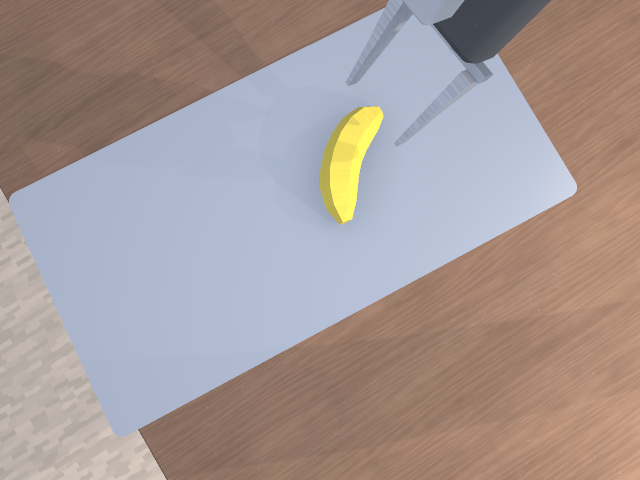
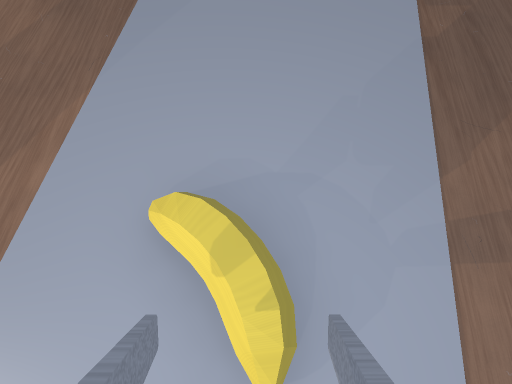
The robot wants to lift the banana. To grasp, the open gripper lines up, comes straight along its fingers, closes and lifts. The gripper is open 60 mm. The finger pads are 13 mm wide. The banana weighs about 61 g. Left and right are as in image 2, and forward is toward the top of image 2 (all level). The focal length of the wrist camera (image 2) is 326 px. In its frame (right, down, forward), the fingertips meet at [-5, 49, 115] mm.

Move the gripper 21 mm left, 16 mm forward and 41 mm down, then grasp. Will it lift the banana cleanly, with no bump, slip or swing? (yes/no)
no

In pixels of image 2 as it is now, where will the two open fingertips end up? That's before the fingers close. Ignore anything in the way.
[141, 303] and [265, 303]

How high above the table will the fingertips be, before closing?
8 mm
